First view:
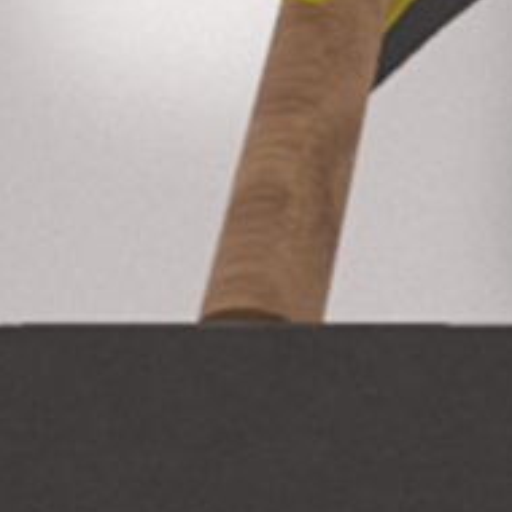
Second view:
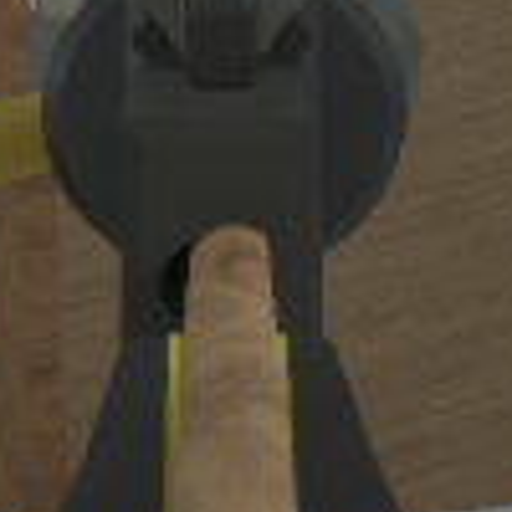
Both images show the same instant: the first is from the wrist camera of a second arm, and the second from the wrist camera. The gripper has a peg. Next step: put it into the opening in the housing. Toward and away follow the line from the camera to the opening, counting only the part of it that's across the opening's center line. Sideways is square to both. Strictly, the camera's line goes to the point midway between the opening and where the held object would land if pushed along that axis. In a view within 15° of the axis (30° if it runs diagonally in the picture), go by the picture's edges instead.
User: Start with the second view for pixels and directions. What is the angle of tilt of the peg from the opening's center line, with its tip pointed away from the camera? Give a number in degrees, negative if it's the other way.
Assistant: 0
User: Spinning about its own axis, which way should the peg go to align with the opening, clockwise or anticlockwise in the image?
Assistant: It should go anticlockwise.
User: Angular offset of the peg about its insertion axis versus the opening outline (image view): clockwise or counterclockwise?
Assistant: clockwise
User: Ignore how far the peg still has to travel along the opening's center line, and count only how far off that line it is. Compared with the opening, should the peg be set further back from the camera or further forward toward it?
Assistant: Further back
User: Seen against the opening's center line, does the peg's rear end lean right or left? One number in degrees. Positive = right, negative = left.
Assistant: 0
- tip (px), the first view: (255, 347)
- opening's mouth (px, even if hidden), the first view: (285, 384)
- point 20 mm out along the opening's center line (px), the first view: (332, 166)
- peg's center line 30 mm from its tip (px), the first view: (323, 52)
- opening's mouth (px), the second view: (209, 285)
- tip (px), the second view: (234, 266)
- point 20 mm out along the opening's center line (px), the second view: (208, 348)
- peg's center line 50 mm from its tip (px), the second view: (239, 462)
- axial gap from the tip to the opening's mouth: 5.0 mm
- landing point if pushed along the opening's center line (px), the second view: (234, 253)
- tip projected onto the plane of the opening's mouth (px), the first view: (241, 405)
